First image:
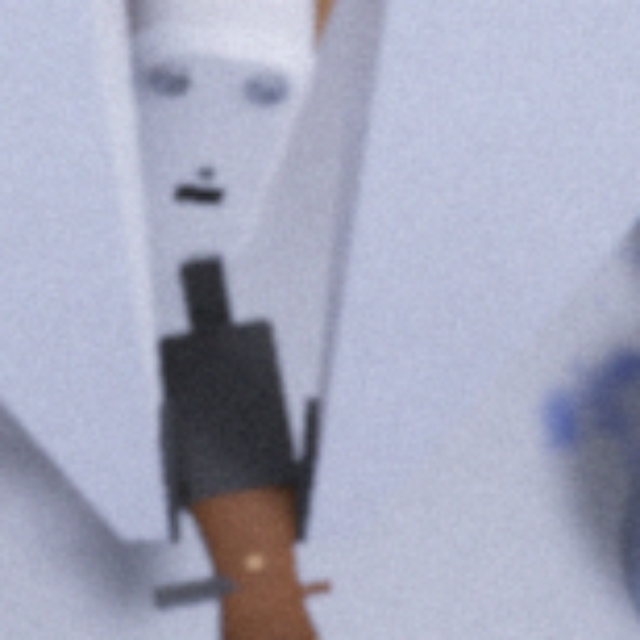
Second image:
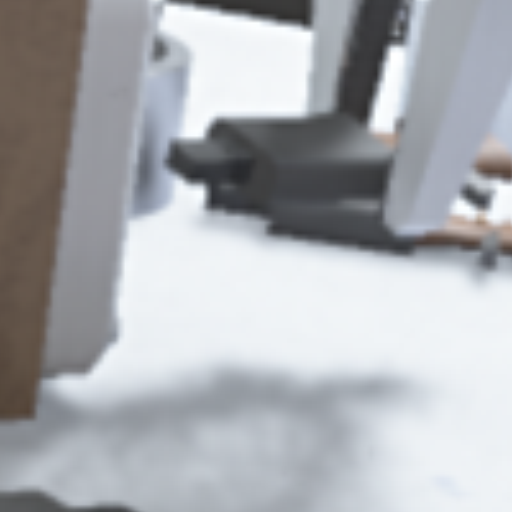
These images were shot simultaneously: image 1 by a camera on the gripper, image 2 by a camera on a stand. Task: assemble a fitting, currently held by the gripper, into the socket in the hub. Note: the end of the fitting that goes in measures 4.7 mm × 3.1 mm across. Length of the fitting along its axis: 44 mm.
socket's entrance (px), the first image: (199, 195)
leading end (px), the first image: (200, 265)
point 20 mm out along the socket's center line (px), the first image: (197, 366)
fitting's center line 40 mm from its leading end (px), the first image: (265, 630)
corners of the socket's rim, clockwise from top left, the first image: (177, 183), (226, 188), (220, 206), (172, 201)
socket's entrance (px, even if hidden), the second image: (90, 187)
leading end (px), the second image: (178, 163)
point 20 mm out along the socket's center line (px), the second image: (259, 187)
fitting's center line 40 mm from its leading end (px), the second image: (461, 154)
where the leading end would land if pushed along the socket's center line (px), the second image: (95, 162)
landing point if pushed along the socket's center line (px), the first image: (201, 180)
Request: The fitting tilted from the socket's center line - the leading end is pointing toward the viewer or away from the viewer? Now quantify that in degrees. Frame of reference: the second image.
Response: toward, 10.6°
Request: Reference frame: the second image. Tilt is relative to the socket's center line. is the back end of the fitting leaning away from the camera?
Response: yes
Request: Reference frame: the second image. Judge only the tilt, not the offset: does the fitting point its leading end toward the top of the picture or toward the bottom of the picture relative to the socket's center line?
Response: down
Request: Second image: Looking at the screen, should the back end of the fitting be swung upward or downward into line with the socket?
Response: downward
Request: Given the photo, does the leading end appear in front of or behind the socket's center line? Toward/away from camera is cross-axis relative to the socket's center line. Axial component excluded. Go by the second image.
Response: in front
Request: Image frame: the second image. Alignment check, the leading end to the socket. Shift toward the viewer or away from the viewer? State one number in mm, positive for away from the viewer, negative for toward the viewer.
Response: 1.0
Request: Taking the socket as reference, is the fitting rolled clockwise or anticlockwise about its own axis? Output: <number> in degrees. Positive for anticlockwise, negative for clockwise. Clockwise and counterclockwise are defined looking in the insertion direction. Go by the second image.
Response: 12.4
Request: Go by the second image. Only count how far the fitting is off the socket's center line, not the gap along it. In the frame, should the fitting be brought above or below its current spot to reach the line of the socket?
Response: Below
